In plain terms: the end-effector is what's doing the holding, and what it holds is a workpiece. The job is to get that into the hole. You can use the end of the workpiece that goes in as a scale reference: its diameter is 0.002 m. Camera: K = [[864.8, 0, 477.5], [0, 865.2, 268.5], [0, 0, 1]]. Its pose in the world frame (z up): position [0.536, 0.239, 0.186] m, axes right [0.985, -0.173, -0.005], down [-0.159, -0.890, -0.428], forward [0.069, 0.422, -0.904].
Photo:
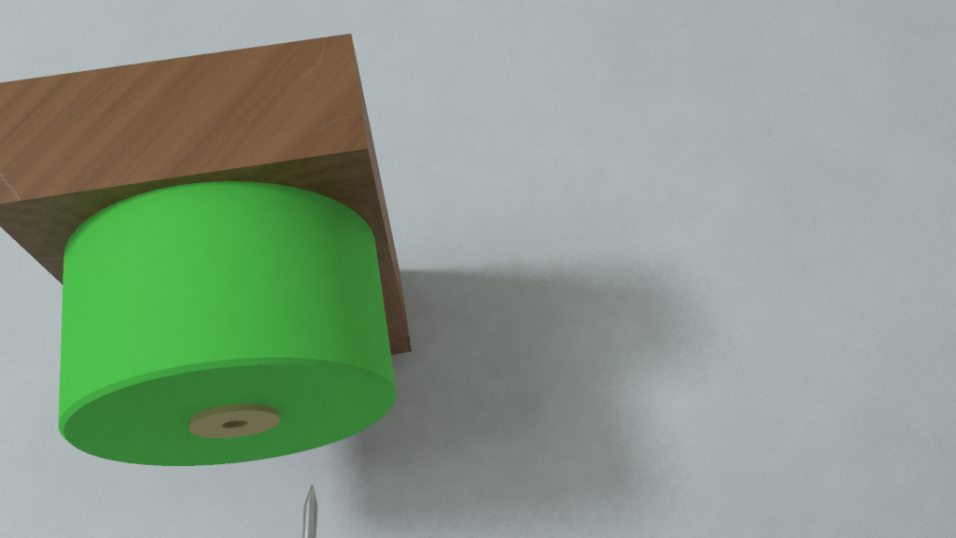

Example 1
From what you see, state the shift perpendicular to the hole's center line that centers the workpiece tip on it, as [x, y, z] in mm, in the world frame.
[-10.7, 0.0, -0.4]
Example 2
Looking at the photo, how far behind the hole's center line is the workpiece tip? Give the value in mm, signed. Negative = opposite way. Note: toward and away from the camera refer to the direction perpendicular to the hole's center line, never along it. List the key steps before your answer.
Tip at (312, 484), hole at (235, 424)
Gap along the axis ≈ 11.0 mm
Pushed straight in, it lands at (305, 411)
Its miss has a component of 5.0 px toward the viewer
Scale that way ≈ 2.0 px/mm
Offset = 5.0 / 2.0 = 2.5 mm
=> -2.5
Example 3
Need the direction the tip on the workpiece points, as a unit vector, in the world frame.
[0.15, 0.99, 0.00]
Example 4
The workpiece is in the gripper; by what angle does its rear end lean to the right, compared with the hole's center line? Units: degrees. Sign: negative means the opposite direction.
-8
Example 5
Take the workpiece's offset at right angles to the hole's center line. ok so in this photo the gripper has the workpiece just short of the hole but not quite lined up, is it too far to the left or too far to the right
too far to the right
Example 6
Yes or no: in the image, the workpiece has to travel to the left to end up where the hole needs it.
Yes
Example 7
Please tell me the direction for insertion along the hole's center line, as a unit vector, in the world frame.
[0.00, 1.00, 0.00]
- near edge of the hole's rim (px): (234, 421)
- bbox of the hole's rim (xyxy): [222, 421, 247, 428]
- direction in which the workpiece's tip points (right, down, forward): [-0.02, -0.91, 0.42]
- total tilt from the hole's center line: 9°
